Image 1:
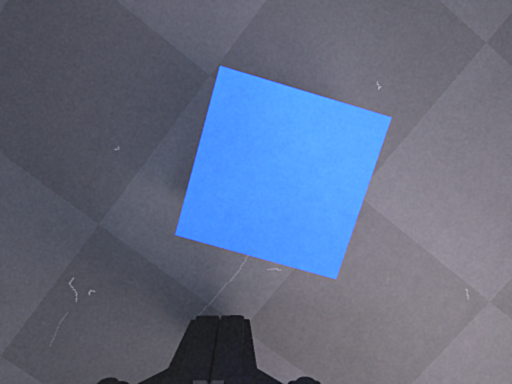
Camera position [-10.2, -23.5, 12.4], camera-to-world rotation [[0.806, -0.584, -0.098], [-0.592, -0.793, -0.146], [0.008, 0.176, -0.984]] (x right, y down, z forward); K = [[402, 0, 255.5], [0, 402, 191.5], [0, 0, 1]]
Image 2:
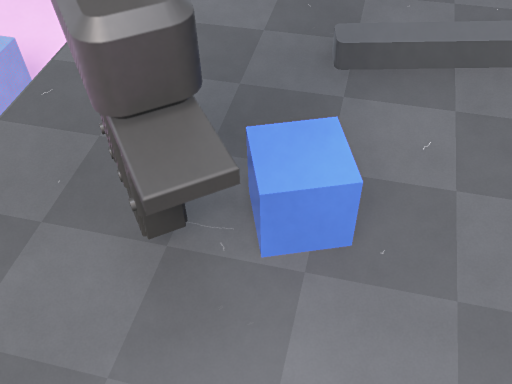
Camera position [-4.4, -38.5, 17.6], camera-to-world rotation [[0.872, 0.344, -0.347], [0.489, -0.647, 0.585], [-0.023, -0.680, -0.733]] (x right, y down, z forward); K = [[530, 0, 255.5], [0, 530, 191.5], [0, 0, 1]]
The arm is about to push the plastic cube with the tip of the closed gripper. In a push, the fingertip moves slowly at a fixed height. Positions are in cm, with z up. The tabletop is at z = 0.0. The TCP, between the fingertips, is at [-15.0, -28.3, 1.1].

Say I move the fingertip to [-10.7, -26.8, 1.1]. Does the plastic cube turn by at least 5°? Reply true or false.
true
